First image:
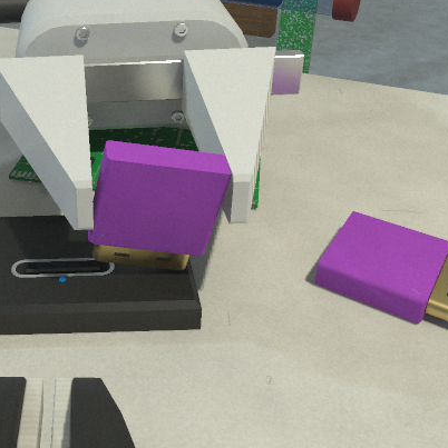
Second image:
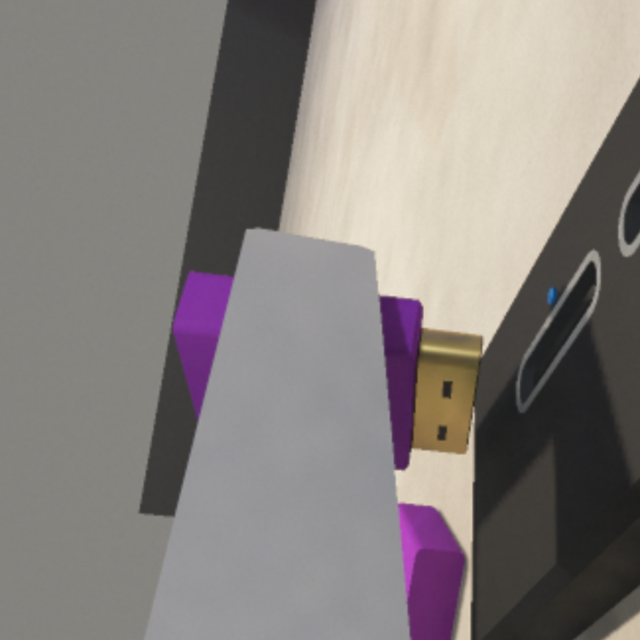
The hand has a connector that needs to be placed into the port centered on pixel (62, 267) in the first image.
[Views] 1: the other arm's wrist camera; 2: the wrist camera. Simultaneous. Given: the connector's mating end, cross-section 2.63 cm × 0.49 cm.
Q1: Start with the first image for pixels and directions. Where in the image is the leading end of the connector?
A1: [139, 260]
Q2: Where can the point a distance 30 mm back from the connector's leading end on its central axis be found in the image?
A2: [163, 174]
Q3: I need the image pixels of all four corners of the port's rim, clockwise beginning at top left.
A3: [16, 262], [109, 259], [110, 272], [15, 275]
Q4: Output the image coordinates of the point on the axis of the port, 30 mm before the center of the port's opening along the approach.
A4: [57, 177]
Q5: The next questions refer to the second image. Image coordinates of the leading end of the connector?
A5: [474, 398]
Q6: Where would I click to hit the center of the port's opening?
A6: [555, 337]
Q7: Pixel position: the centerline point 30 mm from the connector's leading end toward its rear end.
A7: [241, 371]
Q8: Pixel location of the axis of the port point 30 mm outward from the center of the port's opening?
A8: [289, 295]
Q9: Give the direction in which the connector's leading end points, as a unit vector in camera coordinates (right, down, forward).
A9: [0.99, 0.12, 0.06]
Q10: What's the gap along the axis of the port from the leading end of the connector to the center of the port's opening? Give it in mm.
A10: 4 mm
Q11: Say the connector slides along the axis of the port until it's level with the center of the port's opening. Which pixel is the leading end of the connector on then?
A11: [501, 402]
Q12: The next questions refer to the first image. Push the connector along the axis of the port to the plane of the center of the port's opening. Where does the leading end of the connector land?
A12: [139, 270]
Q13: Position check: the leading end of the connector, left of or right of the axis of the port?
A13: Right
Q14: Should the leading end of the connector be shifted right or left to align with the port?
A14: Left
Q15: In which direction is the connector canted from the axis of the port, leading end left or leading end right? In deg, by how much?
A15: Left, 11°
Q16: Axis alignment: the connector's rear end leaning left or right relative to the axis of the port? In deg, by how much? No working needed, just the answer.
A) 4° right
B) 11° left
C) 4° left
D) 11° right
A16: D
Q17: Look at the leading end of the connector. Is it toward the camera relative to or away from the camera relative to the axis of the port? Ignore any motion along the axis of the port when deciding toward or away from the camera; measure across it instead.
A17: Toward
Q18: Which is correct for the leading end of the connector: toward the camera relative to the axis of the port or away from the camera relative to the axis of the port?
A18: Toward
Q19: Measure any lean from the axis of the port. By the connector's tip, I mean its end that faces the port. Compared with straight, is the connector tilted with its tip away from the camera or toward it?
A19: It's tilted with its tip away from the camera.
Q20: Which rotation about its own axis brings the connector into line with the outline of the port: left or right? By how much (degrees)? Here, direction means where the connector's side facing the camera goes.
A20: Left, 1°
